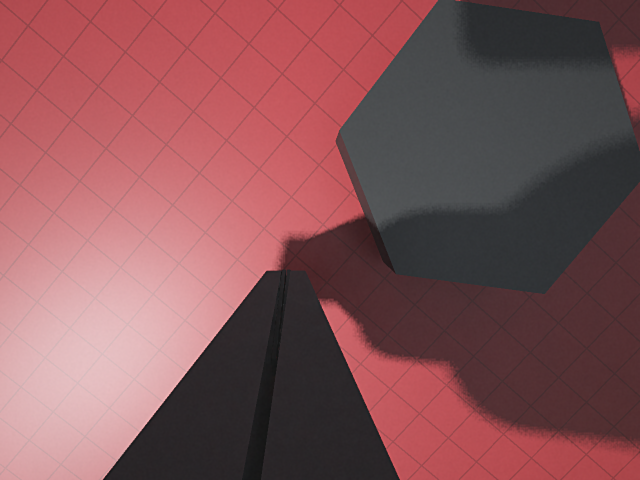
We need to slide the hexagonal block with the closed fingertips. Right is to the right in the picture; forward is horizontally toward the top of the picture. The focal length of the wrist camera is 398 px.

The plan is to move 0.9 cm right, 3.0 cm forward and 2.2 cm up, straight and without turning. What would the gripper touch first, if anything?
Nothing

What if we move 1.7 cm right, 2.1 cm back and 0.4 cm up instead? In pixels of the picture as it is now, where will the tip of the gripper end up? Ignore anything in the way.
[370, 383]
